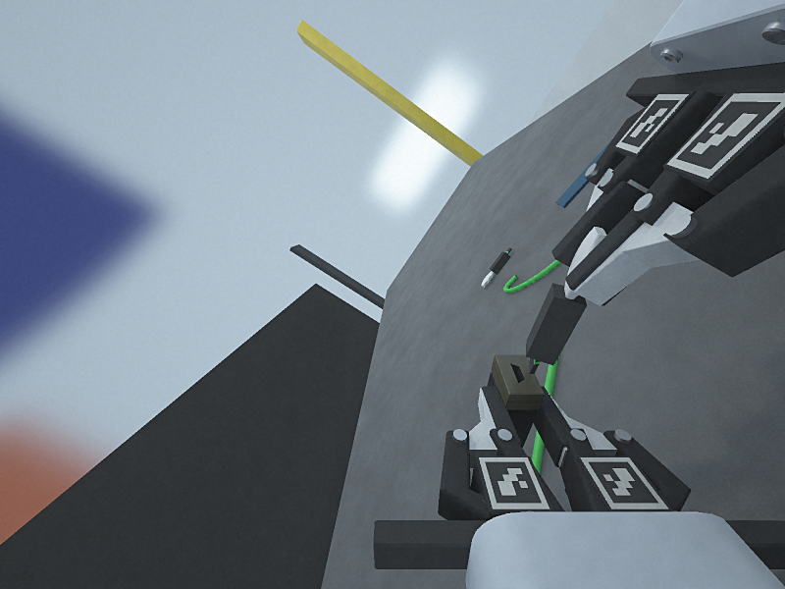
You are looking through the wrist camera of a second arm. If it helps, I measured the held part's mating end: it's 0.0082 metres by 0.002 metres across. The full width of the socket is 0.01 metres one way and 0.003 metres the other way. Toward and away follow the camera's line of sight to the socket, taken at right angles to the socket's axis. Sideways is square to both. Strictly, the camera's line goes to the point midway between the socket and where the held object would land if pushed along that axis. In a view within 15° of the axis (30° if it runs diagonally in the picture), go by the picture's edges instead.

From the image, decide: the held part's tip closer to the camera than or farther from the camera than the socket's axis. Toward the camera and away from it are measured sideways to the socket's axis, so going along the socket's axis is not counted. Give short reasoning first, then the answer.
Tip at (531, 368), socket at (518, 372)
Gap along the axis ≈ 2.3 mm
Pushed straight in, it lands at (530, 372)
Its miss has a component of 4.9 px farther from the camera
Scale that way ≈ 1.74 px/mm
Offset = 4.9 / 1.74 = 2.8 mm
Answer: Farther
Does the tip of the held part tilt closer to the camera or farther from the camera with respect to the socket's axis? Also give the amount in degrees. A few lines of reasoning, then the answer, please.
If it were straight, the held part would be seen about 47° from end-on
It's seen about 51° from end-on
Its tail end leans 51 - 47 = 4° farther from the camera, so its tip points closer to the camera
Answer: 4° closer
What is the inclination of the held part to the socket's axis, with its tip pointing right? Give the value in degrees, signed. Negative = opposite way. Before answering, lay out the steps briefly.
Tip at (531, 368)
50 mm back along its center line: (588, 254)
If it were straight, that would be at (571, 253)
The difference has a component of 16.6 px right
At about 3.74 px/mm, that's 16.6 / 3.74 = 4.4 mm
Its tail end leans asin(4.4 / 50) = 5° that way, so its tip points left
Answer: -5
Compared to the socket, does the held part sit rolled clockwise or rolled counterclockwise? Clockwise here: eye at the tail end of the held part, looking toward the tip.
Clockwise
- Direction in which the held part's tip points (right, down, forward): [-0.10, 0.83, 0.55]
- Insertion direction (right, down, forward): [0.00, 0.83, 0.55]
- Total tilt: 6°
